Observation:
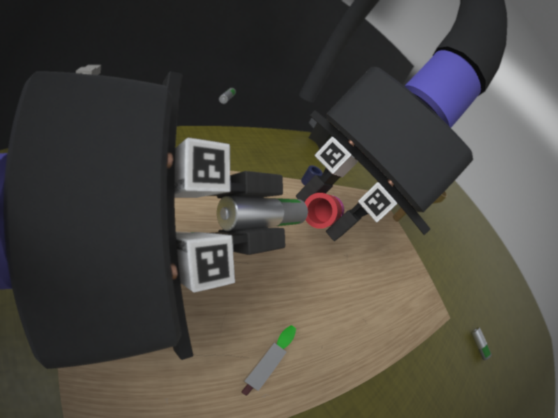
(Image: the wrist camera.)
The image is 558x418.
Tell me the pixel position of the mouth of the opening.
(319, 210)

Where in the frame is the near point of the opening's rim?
(332, 210)

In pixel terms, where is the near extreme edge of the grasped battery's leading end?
(308, 211)

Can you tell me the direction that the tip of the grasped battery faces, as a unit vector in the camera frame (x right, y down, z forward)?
[0.64, 0.00, 0.77]

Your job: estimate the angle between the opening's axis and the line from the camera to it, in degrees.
15 degrees

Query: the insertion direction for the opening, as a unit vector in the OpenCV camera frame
[0.43, -0.01, 0.90]

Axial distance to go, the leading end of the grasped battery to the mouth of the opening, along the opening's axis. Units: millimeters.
14.5 mm

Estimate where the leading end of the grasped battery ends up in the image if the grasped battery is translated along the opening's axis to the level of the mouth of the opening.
(305, 211)

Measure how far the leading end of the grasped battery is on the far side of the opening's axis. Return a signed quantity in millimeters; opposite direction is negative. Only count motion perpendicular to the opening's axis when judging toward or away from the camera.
9.1

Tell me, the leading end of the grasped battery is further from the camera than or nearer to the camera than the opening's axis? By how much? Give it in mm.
further, 9.1 mm

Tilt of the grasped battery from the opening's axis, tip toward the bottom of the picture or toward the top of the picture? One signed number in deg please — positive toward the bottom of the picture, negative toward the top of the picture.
1

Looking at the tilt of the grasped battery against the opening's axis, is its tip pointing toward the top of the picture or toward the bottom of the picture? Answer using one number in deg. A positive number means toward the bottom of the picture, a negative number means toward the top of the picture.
1

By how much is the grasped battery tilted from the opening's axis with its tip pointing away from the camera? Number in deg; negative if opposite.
-15

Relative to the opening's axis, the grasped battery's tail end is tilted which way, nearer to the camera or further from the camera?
further
